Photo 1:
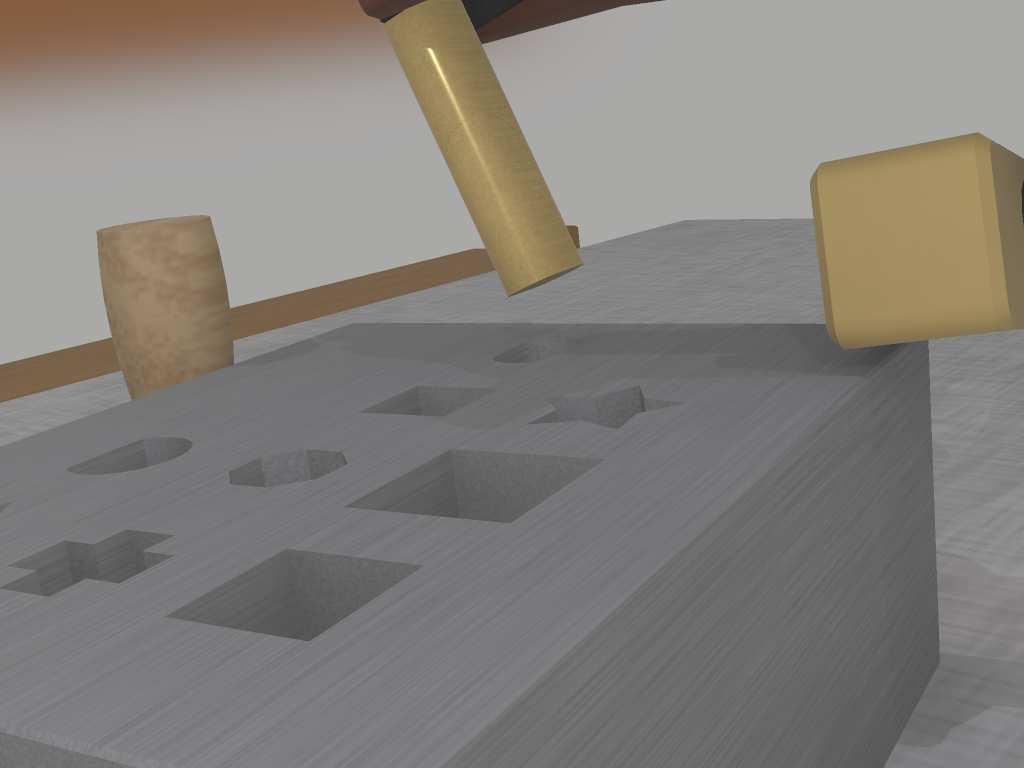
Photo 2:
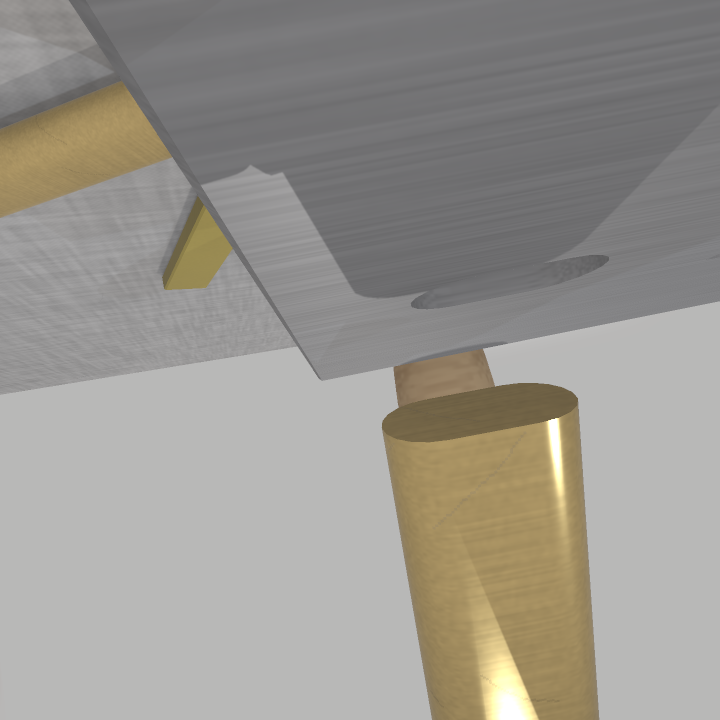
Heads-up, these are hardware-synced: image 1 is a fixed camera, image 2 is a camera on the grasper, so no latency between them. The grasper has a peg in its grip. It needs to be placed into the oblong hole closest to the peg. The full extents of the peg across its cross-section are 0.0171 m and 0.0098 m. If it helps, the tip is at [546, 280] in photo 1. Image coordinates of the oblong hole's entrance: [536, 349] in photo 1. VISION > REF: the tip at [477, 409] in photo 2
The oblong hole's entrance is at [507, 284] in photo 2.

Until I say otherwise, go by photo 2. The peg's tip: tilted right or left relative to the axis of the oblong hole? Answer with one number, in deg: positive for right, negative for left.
7

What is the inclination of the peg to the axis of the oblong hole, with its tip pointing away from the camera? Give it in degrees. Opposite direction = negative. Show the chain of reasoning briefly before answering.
If it were straight, the peg would be seen about 91° from end-on
It's seen about 112° from end-on
Its tail end leans 112 - 91 = 21° away from the camera, so its tip points towards the camera
Final answer: -21

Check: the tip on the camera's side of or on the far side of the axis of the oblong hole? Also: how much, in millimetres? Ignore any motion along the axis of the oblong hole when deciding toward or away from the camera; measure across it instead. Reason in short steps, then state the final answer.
Photo 2: tip at [477, 409], oblong hole at [507, 284]
Photo 1: tip at [546, 280], oblong hole at [536, 349]
Let g be the gap along the axis, d the offset away from photo 2's camera, and s the offset to the right in photo 2
s ≈ -5.0 mm
In photo 2 it looks 9.9 mm out along the axis: 0.98 g + 0.2 d + 0.01 s = 9.9
In photo 1 it looks 2.8 mm across the axis (right is positive): -0.97 d - 0.26 s = 2.8
Solving: g = 10.5 mm, d = -1.5 mm
Final answer: 1.5 mm to the camera's side

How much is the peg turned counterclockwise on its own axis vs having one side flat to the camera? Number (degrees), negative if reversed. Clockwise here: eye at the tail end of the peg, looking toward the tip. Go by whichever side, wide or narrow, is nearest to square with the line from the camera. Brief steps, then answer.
Across its tip, its midline runs from [383, 427] to [571, 392]
Square to the camera, that would run from [383, 419] to [578, 400]
So it's rolled about 14° clockwise
Final answer: -14
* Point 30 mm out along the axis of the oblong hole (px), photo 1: [516, 164]
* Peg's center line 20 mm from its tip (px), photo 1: [495, 169]
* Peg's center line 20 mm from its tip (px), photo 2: [500, 600]
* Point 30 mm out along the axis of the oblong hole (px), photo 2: [590, 626]
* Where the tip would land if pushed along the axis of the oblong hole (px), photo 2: [451, 295]
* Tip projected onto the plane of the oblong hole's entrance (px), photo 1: [553, 342]

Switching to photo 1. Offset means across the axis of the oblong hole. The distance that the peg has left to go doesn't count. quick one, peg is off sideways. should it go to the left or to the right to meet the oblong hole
to the left

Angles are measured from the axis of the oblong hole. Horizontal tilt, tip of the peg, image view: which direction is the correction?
Left

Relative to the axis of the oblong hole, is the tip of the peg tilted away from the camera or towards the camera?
Towards

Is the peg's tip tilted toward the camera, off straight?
Yes.
